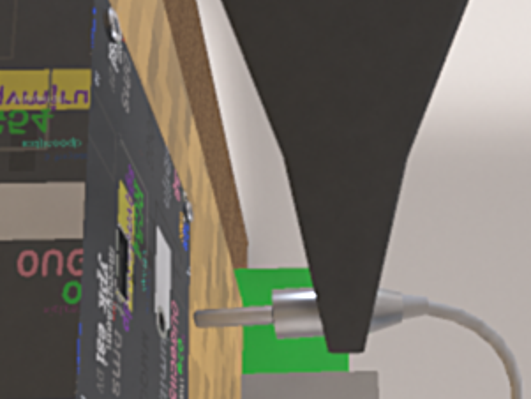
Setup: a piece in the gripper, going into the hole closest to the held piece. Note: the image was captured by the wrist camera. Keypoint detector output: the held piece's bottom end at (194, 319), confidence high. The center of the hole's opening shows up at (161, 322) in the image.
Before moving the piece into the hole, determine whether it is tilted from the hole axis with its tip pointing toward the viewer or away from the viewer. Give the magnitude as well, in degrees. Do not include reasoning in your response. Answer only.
toward, 1°
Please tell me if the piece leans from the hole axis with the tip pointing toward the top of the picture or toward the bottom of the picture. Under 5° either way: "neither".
neither
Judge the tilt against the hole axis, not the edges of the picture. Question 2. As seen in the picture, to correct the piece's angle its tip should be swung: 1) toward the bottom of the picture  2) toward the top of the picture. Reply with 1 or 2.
2
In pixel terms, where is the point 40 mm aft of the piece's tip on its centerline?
(372, 308)
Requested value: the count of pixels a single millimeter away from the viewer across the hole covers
1.3
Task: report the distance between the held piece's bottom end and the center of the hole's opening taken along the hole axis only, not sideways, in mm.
7 mm
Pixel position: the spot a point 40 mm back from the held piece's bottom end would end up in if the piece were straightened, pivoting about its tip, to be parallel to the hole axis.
(372, 315)
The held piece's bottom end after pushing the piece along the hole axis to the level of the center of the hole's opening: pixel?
(161, 320)
